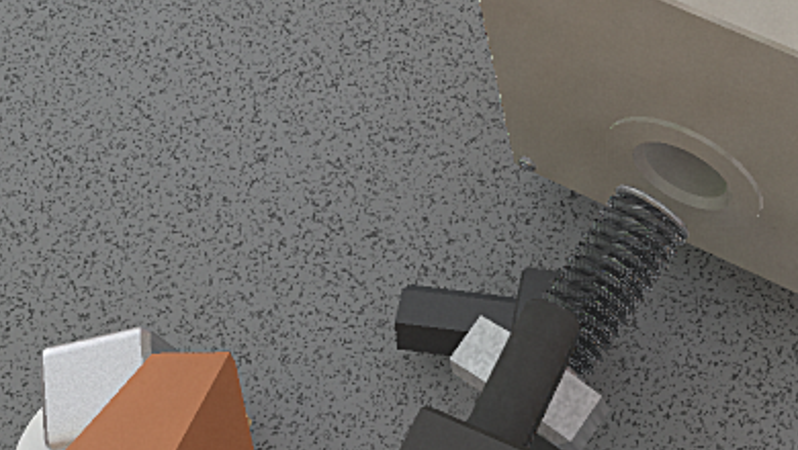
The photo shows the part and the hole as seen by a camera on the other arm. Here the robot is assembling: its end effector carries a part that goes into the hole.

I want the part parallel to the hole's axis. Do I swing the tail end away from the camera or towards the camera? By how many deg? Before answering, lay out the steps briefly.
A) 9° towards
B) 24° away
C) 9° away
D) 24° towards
Tip at (653, 210)
20 mm back along its center line: (603, 282)
If it were straight, that would be at (612, 284)
The difference has a component of 4.7 px away from the camera
At about 1.49 px/mm, that's 4.7 / 1.49 = 3.2 mm
Its tail end leans asin(3.2 / 20) = 9° that way, so its tip points towards the camera
Answer: A
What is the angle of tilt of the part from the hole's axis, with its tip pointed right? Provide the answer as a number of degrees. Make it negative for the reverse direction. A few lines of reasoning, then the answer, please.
Tip at (653, 210)
20 mm back along its center line: (603, 282)
If it were straight, that would be at (612, 284)
The difference has a component of 9.1 px left
At about 4.59 px/mm, that's 9.1 / 4.59 = 2.0 mm
Its tail end leans asin(2.0 / 20) = 6° that way, so its tip points right
Answer: 6
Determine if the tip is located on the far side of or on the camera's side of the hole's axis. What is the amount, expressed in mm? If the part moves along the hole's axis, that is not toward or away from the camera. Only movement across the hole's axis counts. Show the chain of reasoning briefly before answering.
Tip at (653, 210), hole at (681, 176)
Gap along the axis ≈ 9.9 mm
Pushed straight in, it lands at (673, 174)
Its miss has a component of 2.1 px away from the camera
Scale that way ≈ 1.95 px/mm
Offset = 2.1 / 1.95 = 1.1 mm
Answer: 1.1 mm to the far side
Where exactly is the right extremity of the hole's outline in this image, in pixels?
(721, 199)
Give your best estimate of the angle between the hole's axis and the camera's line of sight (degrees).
64
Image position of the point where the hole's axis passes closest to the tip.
(661, 212)
